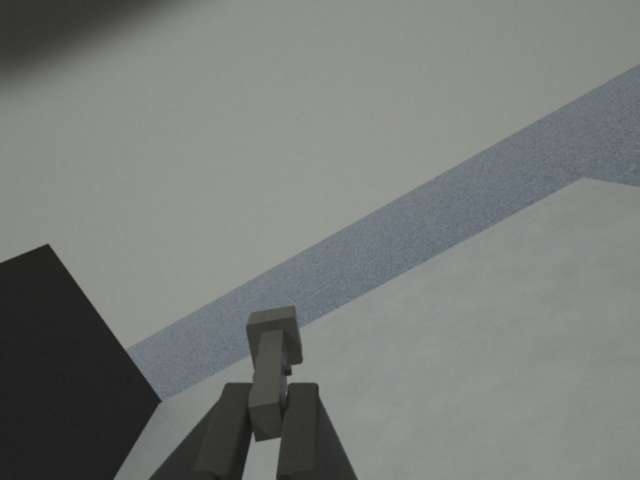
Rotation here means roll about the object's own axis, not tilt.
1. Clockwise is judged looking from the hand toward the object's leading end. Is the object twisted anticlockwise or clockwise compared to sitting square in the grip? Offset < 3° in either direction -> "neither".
Anticlockwise

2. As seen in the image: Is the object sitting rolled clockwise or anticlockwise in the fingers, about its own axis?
Anticlockwise

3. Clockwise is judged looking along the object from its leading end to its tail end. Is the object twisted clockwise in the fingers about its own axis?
Yes

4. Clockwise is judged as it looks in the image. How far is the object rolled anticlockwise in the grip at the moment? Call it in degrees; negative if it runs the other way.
9

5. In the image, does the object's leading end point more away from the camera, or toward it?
Away
